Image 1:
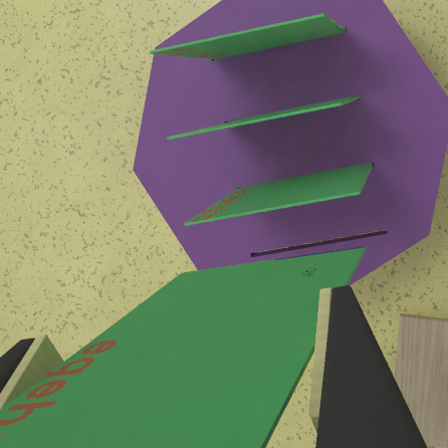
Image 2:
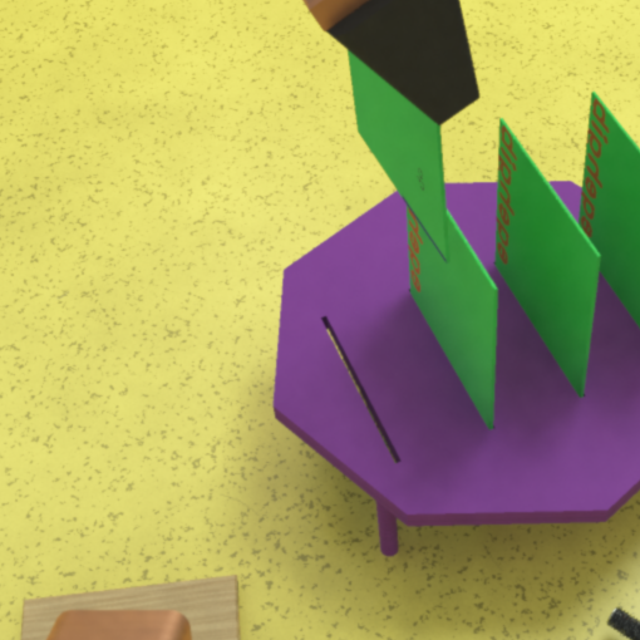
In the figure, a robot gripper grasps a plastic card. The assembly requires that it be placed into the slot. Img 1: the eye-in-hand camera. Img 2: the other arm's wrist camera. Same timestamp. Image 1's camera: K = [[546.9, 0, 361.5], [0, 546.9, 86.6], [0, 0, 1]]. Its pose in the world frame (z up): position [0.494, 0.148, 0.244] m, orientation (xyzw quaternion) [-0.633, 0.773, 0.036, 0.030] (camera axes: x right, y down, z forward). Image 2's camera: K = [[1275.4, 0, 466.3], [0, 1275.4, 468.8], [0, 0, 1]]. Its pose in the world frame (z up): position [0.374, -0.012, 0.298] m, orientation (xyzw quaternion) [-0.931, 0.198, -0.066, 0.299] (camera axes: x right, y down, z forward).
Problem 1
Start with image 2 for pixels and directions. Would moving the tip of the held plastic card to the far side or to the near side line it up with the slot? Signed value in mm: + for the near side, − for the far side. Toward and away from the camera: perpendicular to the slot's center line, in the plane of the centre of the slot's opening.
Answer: +4
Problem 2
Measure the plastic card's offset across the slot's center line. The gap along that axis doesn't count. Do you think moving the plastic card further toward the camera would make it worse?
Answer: No
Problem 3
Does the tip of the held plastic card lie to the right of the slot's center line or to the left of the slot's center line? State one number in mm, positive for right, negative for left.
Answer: +14
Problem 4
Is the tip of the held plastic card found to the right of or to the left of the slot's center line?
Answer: right
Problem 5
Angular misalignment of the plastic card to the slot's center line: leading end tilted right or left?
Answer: right
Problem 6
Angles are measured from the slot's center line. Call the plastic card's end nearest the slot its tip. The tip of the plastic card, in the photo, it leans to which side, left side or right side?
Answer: right
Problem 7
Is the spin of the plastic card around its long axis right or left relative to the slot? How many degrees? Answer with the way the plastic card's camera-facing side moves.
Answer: 0°
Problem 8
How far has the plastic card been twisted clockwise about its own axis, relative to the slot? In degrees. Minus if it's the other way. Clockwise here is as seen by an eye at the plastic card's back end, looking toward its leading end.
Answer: 0
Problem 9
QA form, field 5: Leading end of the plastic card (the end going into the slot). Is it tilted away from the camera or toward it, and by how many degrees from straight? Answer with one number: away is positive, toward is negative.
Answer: -5°
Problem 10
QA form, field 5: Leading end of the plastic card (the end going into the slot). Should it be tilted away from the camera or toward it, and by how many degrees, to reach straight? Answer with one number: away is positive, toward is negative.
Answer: 5°
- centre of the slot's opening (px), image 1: [318, 243]
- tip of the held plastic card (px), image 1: [270, 261]
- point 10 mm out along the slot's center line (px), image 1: [313, 251]
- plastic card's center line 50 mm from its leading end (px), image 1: [178, 358]
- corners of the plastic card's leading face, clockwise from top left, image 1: [186, 271], [360, 246], [361, 249], [186, 274]
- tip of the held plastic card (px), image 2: [401, 194]
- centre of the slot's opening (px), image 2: [359, 386]
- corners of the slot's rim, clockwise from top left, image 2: [321, 319], [327, 317], [400, 459], [394, 461]
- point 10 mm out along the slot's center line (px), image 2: [356, 361]
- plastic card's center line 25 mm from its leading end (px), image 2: [391, 99]
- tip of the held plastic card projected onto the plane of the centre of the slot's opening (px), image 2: [410, 371]
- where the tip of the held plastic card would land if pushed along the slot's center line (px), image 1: [312, 207]
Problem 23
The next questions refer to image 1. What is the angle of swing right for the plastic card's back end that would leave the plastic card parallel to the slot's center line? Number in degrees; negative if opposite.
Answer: +5
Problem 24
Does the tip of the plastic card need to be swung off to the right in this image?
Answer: No.
